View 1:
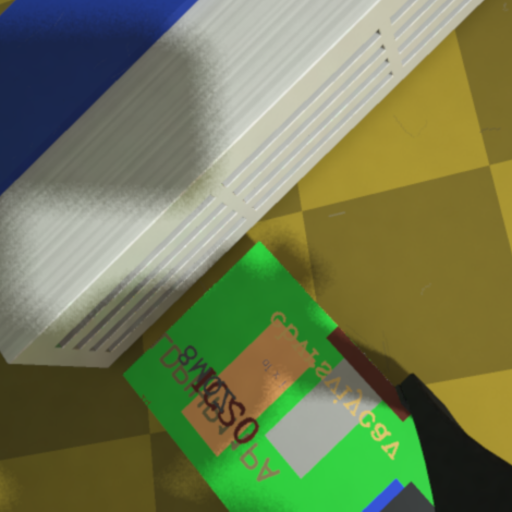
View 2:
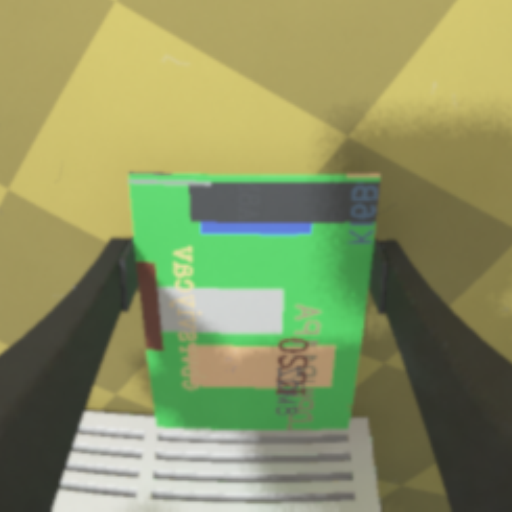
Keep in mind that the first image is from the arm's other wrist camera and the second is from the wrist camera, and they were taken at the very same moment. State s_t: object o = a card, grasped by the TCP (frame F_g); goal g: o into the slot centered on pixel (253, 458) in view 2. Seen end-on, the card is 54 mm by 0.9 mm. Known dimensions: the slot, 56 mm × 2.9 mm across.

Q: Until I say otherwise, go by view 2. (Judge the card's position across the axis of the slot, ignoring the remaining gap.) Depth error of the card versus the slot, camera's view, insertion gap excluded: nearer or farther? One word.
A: farther
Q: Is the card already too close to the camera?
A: No
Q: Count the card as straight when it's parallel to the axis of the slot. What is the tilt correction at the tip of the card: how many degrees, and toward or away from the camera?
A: 5.3° away from the camera
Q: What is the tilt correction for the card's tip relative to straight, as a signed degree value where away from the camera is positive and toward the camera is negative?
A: +5.3°
